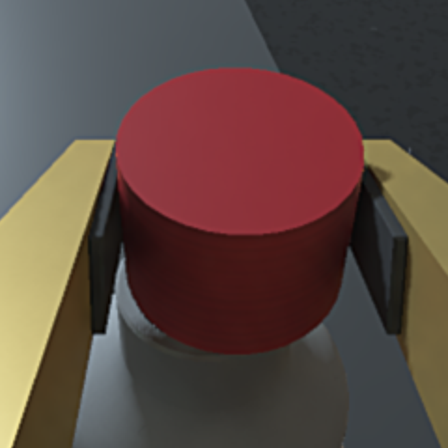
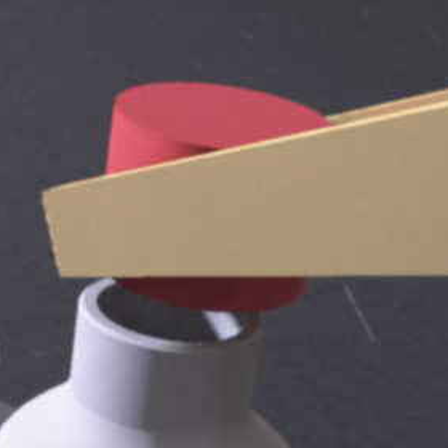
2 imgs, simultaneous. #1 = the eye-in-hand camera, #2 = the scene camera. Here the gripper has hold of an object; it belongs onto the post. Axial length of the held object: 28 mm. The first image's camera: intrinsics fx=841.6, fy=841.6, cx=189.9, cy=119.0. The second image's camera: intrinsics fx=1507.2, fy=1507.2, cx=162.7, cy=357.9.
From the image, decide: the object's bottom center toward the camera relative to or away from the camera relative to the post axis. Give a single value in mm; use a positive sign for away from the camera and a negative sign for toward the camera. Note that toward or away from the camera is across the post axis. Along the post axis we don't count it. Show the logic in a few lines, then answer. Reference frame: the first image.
The first image: bottom at (233, 262), post at (206, 280)
The second image: bottom at (202, 268), post at (171, 308)
Let g be the gap along the axis, d the offset away from the first image's camera, and s the offset to the right in the first image
s ≈ 4.6 mm
In the first image it looks 3.1 mm out along the axis: 0.63 g + 0.78 d - 0.02 s = 3.1
In the second image it looks 7.6 mm out along the axis: 0.92 g + 0.25 d + 0.32 s = 7.6
Solving: g = 7.1 mm, d = -1.6 mm
Answer: -1.6

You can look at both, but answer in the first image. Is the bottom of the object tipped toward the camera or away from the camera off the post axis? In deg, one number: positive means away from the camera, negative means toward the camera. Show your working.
If it were straight, the object would be seen about 40° from end-on
It's seen about 40° from end-on
Its top leans 40 - 40 = 0°
Answer: 0
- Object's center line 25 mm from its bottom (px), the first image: (238, 155)
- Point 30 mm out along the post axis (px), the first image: (208, 156)
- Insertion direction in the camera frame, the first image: [0.00, 0.76, 0.65]
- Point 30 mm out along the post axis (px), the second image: (195, 144)
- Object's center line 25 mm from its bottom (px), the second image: (222, 131)
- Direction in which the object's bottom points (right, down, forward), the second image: [-0.13, 0.89, 0.43]
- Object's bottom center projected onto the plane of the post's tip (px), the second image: (196, 306)
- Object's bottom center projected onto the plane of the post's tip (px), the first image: (231, 289)

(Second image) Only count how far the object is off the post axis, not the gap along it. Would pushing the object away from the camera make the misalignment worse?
Yes
